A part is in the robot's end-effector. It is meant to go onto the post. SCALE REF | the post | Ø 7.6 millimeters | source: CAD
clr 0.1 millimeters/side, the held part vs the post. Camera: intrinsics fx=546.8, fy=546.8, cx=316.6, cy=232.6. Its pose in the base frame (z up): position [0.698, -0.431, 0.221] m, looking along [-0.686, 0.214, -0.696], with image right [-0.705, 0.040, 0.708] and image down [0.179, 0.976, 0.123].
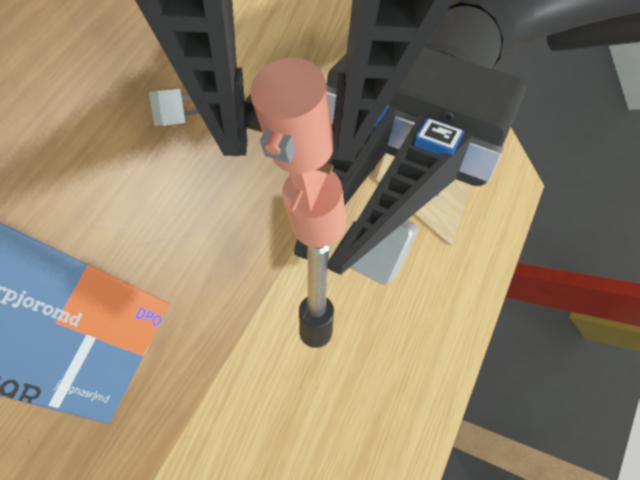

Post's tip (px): (318, 242)
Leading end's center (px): (319, 223)
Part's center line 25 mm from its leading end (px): (310, 184)
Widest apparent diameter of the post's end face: 16 px
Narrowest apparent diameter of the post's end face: 14 px
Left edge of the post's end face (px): (310, 242)
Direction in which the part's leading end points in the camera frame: [0.10, 0.41, 0.91]
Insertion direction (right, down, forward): [-0.01, 0.51, 0.86]
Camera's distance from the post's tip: 18.3 cm
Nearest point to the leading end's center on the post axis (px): (319, 223)
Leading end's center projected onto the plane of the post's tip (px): (318, 242)
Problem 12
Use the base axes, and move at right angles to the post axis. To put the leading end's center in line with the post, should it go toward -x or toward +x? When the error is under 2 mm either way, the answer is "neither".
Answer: neither
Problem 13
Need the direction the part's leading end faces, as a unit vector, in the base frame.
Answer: [-0.62, 0.60, -0.51]
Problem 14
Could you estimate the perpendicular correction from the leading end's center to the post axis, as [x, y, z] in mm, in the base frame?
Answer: [0.0, 0.0, 0.0]
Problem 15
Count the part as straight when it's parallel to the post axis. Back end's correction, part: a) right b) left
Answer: a
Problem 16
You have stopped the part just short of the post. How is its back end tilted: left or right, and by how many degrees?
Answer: Left, 6°
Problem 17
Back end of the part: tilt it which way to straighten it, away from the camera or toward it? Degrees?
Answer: Away from the camera, 6°
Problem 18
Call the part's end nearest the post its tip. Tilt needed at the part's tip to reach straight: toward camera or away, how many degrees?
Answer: Toward, 6°
